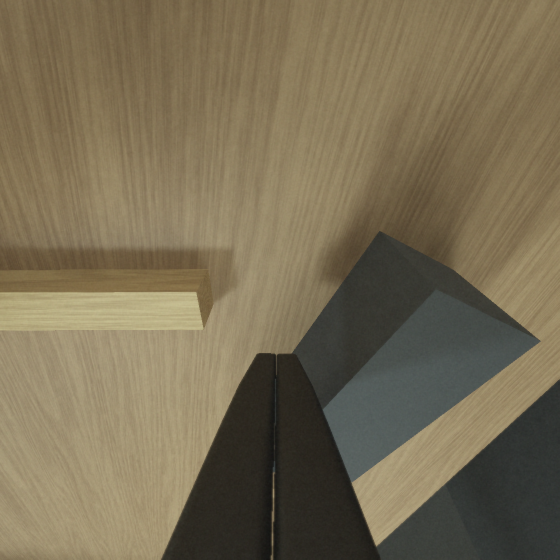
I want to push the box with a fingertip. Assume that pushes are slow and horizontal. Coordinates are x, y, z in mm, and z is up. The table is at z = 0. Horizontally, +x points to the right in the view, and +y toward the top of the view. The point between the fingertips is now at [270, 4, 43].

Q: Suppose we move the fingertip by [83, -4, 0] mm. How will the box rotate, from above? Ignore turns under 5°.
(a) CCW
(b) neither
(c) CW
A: c

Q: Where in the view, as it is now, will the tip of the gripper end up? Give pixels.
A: [469, 371]

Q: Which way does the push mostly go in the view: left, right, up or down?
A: right

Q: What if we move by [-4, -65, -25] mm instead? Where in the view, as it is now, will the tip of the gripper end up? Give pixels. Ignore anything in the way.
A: [272, 407]
